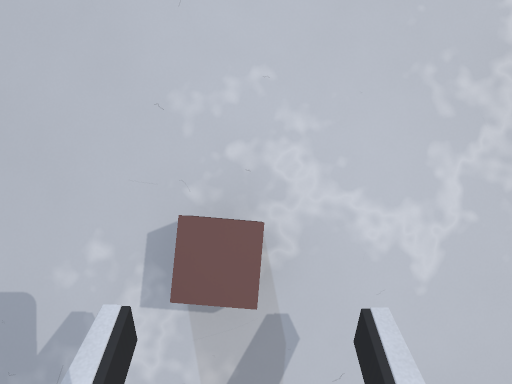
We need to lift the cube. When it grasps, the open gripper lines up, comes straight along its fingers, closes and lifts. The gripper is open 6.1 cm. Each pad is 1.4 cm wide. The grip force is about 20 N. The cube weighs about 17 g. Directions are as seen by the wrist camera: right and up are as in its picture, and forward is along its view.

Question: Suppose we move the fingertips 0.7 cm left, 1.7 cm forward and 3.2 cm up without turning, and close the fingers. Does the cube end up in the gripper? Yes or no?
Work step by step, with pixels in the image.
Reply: Open fingertips: (129, 202) and (320, 205)
Their height above the table: 2.2 cm
Way in: clear.
The fingers overlap it by 1.0 cm from their tips.
Width at the pads: 2.6 cm
Once gripped, the pads press on it head-on.
Weight: about 17 g
Center of mass: (220, 257)
The pads can hold that.
Answer: Yes
